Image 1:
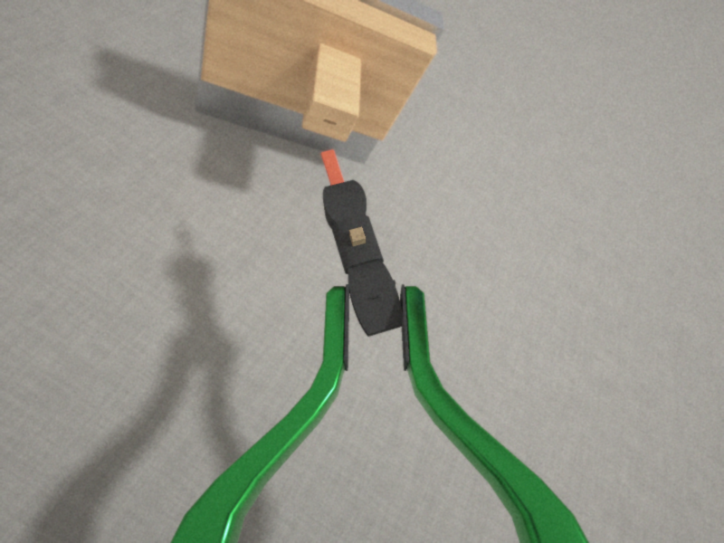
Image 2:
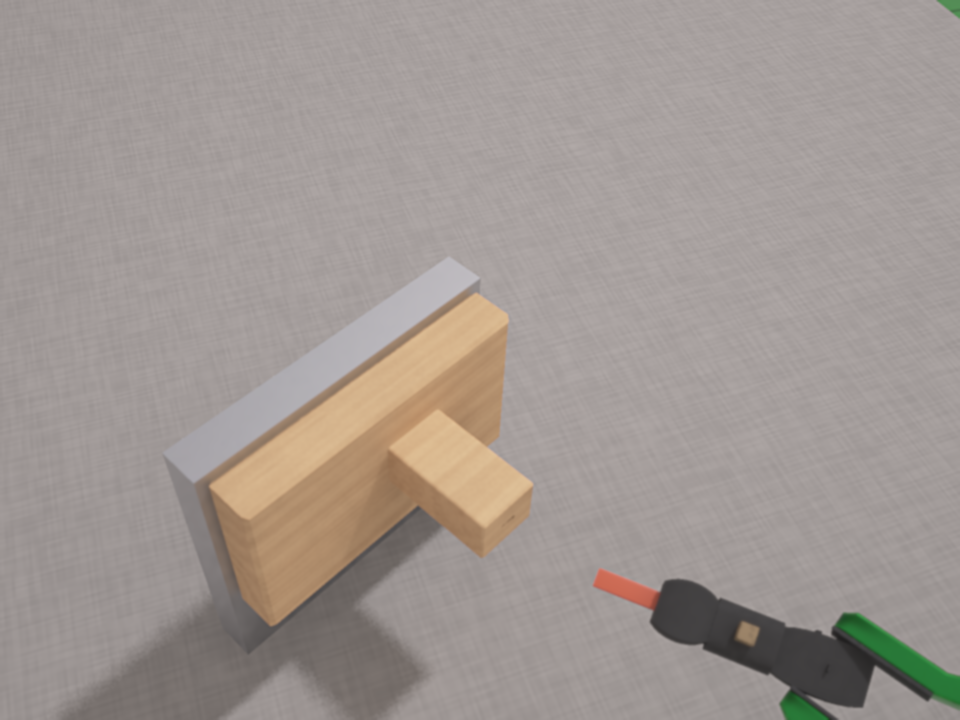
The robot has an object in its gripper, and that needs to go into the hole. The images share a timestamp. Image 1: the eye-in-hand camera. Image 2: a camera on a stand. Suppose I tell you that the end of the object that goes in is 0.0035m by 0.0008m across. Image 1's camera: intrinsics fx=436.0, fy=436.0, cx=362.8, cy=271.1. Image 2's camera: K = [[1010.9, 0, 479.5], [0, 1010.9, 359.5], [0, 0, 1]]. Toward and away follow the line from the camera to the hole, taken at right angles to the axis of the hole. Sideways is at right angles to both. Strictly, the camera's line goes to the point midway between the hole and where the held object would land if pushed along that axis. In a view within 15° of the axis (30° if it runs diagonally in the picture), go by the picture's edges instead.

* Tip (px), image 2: (595, 577)
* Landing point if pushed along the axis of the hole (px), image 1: (332, 91)
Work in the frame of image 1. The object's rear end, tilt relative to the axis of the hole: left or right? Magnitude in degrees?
Right, 19.3 deg
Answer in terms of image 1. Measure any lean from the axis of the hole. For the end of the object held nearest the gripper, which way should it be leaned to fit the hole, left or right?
left
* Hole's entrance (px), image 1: (329, 122)
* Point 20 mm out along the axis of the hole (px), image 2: (586, 585)
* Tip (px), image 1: (327, 151)
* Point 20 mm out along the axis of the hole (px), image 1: (325, 172)
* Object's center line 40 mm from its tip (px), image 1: (373, 295)
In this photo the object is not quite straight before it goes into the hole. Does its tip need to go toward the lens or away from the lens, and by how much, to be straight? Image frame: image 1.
Away from the lens, 7.3°
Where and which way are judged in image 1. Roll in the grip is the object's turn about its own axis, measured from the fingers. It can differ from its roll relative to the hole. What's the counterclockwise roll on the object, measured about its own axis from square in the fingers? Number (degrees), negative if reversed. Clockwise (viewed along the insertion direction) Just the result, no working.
-1.3
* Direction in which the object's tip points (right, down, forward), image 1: [-0.29, -0.90, 0.32]
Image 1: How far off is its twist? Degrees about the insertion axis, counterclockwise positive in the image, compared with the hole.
+22.6
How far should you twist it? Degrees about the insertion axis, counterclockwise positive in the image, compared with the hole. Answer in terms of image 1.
-22.6
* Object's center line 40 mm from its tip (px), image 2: (818, 665)
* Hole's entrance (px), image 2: (508, 521)
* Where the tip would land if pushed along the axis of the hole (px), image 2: (501, 500)
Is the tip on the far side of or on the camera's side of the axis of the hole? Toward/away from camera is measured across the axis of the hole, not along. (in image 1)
Camera's side
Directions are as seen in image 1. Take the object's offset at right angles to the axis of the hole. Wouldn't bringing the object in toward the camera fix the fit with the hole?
No
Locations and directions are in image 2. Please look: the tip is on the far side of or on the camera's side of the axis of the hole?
Camera's side
